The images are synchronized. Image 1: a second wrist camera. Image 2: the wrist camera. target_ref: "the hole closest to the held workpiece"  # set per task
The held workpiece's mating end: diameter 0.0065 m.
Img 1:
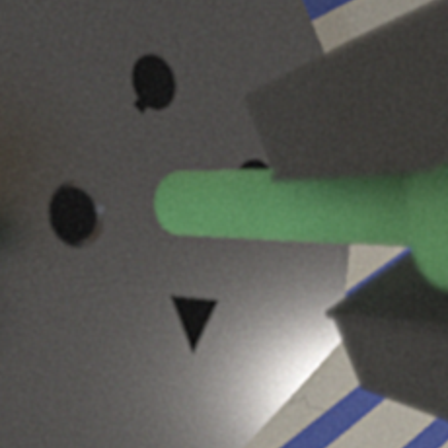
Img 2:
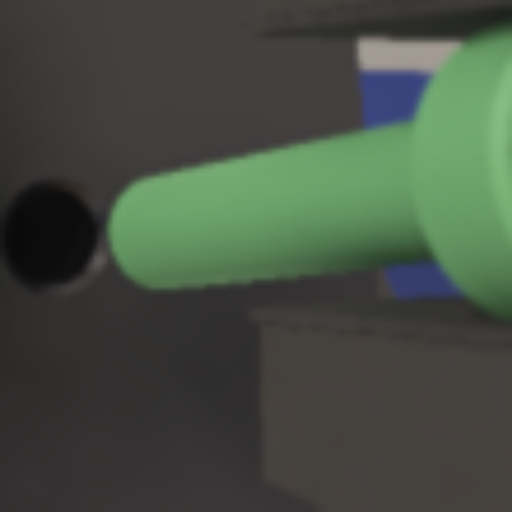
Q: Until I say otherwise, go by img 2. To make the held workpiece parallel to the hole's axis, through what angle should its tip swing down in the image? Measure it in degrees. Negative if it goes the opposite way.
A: -5
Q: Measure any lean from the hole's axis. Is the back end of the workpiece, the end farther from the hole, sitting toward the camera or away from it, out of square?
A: Away from it
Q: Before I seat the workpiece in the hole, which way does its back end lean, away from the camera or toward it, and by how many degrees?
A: Away from the camera, by 4 degrees.
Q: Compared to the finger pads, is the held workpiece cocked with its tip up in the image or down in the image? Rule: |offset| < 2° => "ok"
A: Down
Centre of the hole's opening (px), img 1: (77, 214)
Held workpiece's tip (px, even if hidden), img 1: (177, 203)
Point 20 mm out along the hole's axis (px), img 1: (188, 196)
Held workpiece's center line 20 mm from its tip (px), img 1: (318, 205)
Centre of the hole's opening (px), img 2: (55, 237)
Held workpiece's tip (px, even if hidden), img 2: (156, 233)
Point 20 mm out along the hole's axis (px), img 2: (175, 244)
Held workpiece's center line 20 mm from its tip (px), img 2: (344, 203)
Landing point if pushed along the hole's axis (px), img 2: (53, 228)
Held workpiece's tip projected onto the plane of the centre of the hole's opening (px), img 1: (80, 218)
